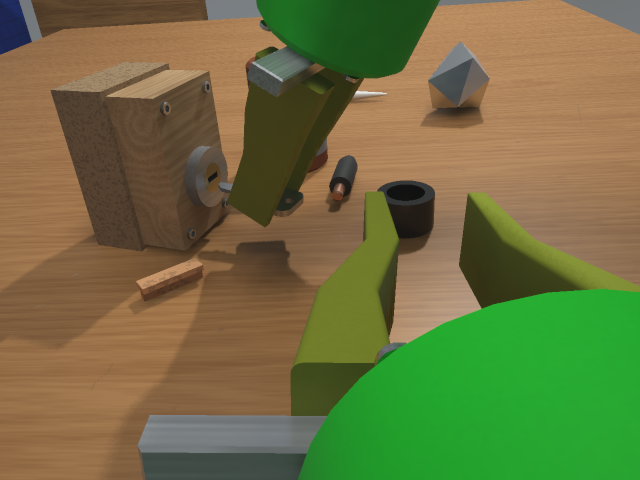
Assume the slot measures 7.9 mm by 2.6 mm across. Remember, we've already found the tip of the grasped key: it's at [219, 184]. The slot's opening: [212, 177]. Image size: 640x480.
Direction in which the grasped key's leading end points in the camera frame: [-0.90, -0.26, 0.34]
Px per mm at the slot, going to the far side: 1.2
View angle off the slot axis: 59°
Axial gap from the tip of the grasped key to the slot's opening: 0.2 cm
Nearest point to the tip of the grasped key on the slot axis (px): [215, 177]
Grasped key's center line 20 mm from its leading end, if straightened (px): [260, 188]
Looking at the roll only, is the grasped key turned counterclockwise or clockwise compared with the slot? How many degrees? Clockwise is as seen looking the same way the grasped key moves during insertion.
Unclear from this view: somewhere between 17° clockwise and 11° counterclockwise. I'd look again from closer, or from another side.
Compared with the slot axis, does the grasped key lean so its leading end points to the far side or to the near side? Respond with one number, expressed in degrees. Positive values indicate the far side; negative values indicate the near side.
1
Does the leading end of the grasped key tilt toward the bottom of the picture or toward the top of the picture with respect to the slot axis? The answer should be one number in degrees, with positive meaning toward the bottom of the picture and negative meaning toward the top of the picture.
-8
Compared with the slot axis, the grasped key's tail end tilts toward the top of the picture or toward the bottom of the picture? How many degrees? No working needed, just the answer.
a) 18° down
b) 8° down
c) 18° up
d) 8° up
b
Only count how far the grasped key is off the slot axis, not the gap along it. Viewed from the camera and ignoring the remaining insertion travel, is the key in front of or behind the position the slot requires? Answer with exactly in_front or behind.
behind
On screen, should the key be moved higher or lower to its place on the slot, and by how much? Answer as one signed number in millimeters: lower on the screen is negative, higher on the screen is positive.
+3 mm
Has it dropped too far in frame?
Yes
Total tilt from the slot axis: 8°
